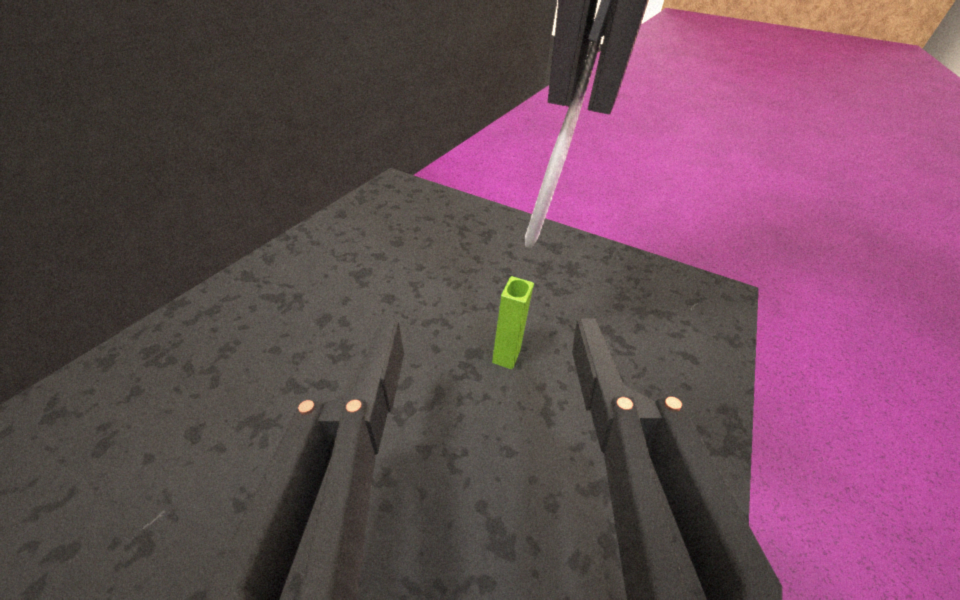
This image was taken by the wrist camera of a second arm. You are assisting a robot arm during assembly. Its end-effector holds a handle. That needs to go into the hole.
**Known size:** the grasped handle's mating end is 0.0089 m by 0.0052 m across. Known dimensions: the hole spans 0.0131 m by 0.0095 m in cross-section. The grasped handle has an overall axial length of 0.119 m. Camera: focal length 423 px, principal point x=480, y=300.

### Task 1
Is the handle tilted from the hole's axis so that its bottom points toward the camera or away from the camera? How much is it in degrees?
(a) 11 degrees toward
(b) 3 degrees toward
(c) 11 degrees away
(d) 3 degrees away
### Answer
b

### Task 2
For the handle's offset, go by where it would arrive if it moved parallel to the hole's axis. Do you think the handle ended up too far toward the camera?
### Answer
No

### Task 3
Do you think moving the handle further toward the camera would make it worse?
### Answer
No

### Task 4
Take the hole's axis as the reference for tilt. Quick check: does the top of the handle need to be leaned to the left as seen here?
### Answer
Yes.

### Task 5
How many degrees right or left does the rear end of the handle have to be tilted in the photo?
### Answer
7° left.

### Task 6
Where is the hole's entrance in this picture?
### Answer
x=517, y=288

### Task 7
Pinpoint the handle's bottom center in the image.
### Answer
x=529, y=244

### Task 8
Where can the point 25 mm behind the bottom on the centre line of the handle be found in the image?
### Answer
x=546, y=192

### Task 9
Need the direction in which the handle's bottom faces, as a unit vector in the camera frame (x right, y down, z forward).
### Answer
[-0.20, 0.74, 0.64]

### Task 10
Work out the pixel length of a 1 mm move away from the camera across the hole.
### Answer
1.4

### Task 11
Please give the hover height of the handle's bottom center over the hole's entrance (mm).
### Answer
25 mm

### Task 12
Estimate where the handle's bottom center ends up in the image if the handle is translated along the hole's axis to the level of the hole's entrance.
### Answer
x=521, y=287

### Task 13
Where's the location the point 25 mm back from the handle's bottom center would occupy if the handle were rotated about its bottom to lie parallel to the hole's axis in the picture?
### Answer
x=538, y=192
